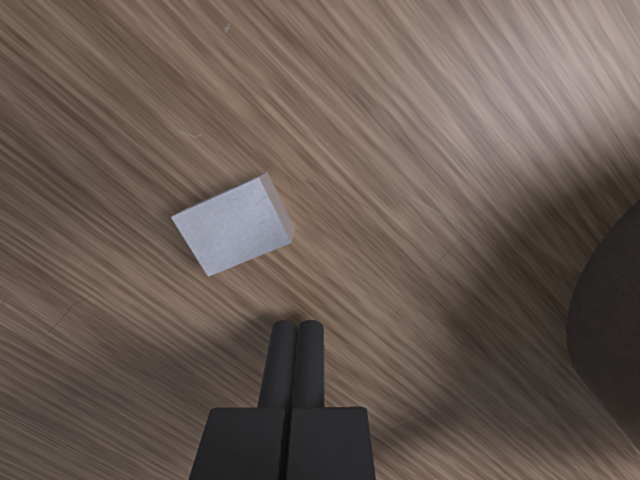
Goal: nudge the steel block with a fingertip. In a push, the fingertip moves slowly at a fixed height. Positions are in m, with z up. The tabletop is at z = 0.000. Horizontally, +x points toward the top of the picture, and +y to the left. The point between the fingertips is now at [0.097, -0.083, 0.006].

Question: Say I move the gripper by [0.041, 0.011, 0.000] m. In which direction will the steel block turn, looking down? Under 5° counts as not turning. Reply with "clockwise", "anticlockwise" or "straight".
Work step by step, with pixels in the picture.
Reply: The push goes from [298, 333] to [261, 228].
In the picture, it goes mostly up.
The center of mass is at [237, 223].
The push's line passes right of the center of mass.
Pushing up, right of the center of mass, turns it counterclockwise.
Answer: anticlockwise

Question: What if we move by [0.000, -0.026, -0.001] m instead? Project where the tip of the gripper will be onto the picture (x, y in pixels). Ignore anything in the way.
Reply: [367, 331]

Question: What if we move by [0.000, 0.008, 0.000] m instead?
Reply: [278, 333]

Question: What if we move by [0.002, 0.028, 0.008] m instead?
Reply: [215, 343]

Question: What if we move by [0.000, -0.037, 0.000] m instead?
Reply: [399, 334]
